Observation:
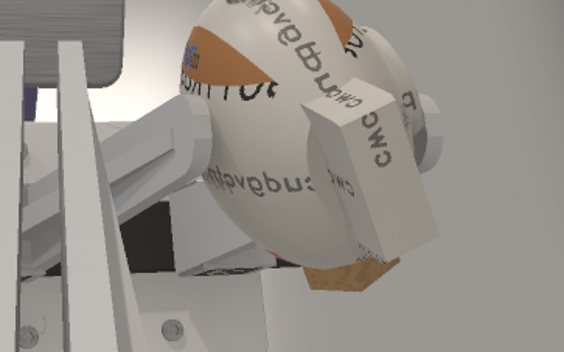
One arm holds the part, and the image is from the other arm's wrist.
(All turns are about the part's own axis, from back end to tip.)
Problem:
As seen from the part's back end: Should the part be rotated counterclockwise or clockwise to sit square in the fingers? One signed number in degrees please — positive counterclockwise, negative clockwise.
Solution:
25
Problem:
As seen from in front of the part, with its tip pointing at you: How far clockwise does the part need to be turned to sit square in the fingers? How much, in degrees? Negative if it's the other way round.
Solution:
25
